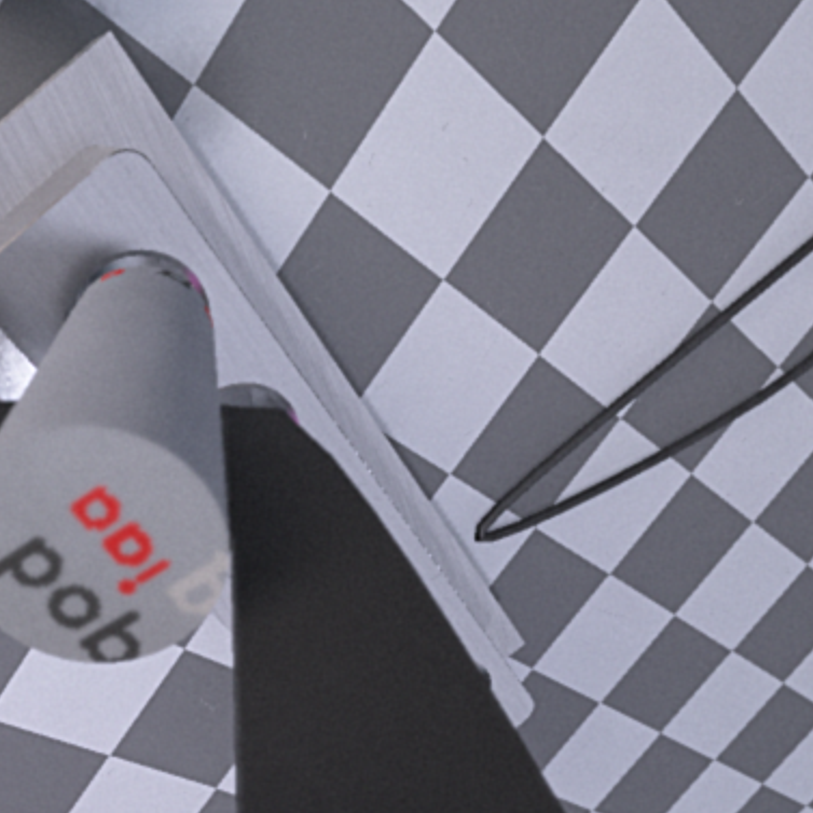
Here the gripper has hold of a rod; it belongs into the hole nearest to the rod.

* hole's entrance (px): (139, 326)

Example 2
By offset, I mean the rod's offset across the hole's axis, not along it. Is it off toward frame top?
Yes

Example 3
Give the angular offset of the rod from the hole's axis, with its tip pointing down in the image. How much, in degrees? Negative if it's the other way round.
-1

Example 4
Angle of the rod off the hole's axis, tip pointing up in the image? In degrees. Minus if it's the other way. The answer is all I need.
1
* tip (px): (141, 338)
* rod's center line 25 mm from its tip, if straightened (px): (180, 378)

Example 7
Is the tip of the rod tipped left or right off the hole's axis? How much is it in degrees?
18° right

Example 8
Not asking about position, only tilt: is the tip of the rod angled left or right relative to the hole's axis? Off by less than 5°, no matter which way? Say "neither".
right
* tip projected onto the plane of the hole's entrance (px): (127, 322)

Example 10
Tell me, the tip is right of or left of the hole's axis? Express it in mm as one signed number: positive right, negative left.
-2.5

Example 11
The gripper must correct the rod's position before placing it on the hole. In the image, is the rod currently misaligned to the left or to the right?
To the left
